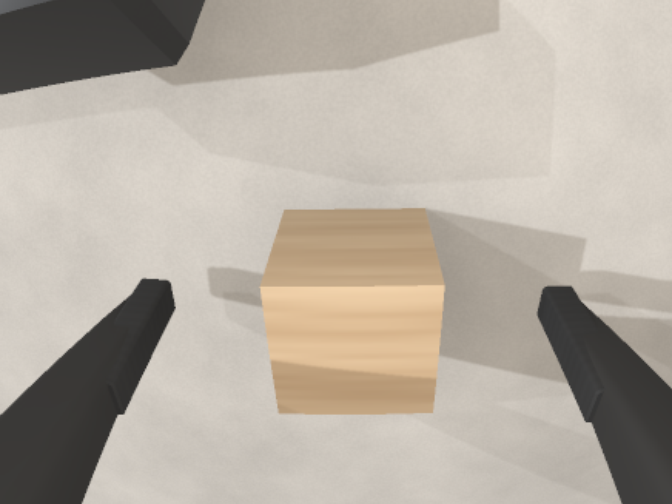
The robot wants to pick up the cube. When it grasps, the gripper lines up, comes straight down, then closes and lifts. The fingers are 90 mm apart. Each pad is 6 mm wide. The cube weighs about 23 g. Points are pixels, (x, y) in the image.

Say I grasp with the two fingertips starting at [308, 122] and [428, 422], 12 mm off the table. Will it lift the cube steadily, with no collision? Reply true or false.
true
